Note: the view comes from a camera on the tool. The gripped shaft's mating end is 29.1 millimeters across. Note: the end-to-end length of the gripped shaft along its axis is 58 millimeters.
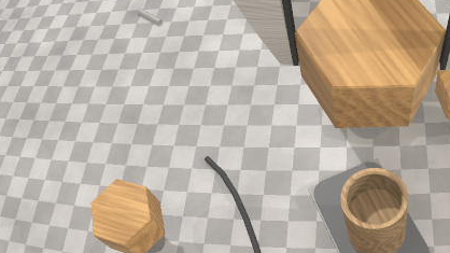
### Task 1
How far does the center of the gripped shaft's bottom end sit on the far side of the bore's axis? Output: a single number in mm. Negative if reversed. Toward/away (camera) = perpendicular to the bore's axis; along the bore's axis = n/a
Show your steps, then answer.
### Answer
Tip at (368, 120), bore at (374, 197)
Gap along the axis ≈ 86.3 mm
Pushed straight in, it lands at (374, 202)
Its miss has a component of 5.2 px toward the camera
Scale that way ≈ 1.6 px/mm
Offset = 5.2 / 1.6 = 3.2 mm
=> -3.2
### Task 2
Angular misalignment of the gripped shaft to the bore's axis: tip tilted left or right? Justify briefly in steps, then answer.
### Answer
Tip at (368, 120)
50 mm back along its center line: (370, 47)
If it were straight, that would be at (362, 39)
The difference has a component of 7.0 px right
At about 3.01 px/mm, that's 7.0 / 3.01 = 2.3 mm
Its upper end leans asin(2.3 / 50) = 3° that way, so its tip points left
=> left
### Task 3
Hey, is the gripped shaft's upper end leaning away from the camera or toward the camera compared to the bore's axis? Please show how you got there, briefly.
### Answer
If it were straight, the gripped shaft would be seen about 33° from end-on
It's seen about 29° from end-on
Its upper end leans 33 - 29 = 4° toward the camera, so its tip points away from the camera
=> toward
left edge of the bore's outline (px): (346, 199)
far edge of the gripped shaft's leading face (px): (367, 103)
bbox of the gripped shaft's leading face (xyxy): [348, 103, 388, 138]
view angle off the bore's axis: 24°
